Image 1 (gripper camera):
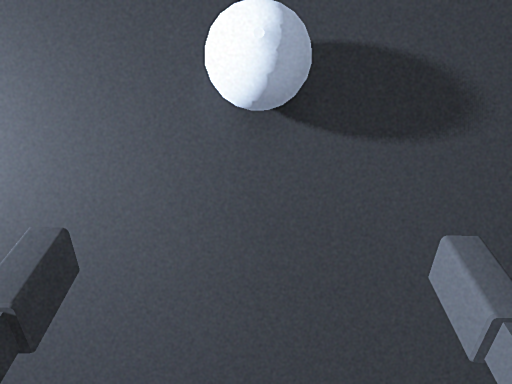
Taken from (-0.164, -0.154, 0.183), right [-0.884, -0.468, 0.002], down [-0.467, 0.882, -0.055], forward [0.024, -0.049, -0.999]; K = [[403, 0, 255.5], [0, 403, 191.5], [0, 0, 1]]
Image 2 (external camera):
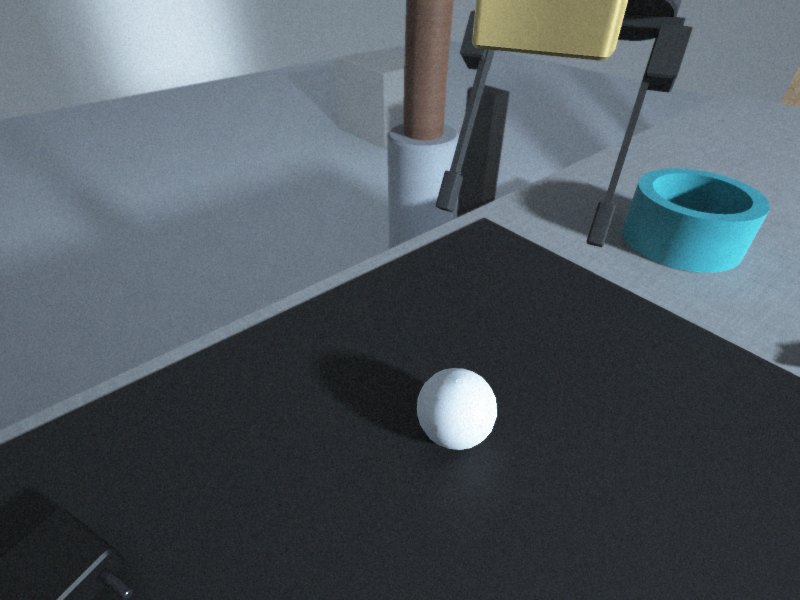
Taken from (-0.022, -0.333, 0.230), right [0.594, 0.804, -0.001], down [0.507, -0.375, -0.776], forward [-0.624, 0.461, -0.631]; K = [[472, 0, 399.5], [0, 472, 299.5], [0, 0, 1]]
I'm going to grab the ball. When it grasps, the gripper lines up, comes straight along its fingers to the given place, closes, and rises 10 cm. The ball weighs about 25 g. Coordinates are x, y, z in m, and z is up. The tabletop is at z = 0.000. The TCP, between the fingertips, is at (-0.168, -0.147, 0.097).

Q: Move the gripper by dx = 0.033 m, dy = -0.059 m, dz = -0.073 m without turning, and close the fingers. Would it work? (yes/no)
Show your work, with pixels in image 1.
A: Open fingertips: (157, 64) and (346, 68)
Their height above the table: 0.024 m
Way in: clear.
The fingers overlap it by 0.016 m from their tips.
Width at the pads: 0.041 m
Once gripped, the pads press on it about 15° from head-on.
Weight: about 25 g
Center of mass: (258, 56)
The pads can hold that.
Answer: yes

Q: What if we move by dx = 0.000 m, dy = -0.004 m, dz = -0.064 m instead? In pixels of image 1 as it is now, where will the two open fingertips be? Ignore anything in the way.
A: (157, 225) and (362, 229)
